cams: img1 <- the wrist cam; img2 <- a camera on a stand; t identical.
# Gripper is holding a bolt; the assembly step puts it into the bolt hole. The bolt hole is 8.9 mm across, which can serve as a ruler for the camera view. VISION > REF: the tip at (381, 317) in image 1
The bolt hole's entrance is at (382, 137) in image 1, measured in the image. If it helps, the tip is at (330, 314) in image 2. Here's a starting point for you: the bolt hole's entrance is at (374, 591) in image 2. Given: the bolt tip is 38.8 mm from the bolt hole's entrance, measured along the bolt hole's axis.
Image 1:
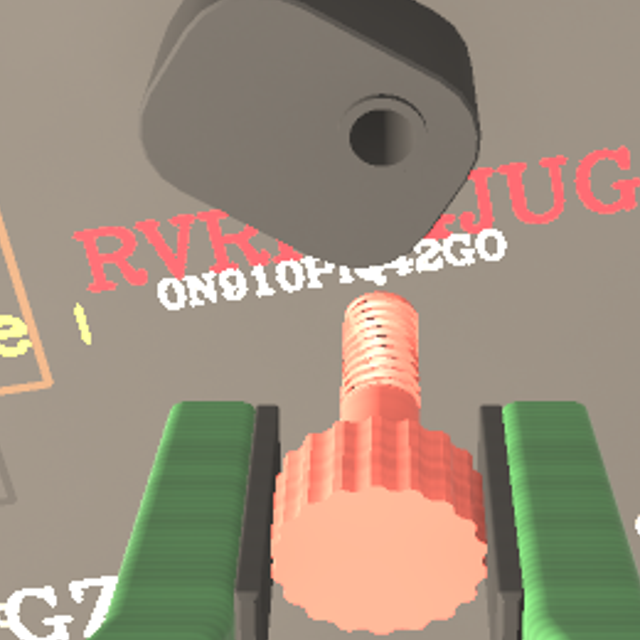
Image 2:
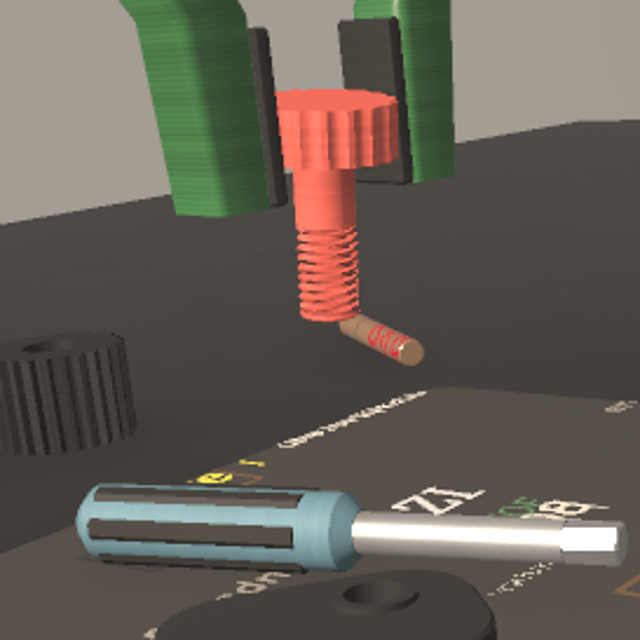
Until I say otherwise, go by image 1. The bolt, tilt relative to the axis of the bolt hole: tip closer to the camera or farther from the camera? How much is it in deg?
closer, 7 deg
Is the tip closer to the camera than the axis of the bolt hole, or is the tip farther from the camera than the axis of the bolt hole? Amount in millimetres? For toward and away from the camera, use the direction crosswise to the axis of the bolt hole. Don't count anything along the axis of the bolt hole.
closer, 2.6 mm
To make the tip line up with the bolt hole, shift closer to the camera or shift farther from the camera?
farther
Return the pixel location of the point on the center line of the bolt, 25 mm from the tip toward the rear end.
(379, 534)
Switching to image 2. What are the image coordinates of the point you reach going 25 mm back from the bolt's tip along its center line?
(321, 121)
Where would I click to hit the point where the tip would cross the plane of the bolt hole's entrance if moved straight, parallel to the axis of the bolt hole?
(361, 588)
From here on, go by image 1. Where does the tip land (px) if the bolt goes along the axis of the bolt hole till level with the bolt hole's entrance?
(380, 120)
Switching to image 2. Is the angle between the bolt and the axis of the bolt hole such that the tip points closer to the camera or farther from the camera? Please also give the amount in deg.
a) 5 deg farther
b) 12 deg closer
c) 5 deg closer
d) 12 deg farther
a
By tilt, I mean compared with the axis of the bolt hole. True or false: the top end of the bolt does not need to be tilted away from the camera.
False
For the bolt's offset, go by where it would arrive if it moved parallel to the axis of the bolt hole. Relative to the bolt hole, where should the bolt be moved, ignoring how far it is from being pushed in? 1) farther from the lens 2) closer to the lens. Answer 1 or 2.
2
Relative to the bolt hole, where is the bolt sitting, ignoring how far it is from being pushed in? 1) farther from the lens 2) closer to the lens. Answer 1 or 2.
1
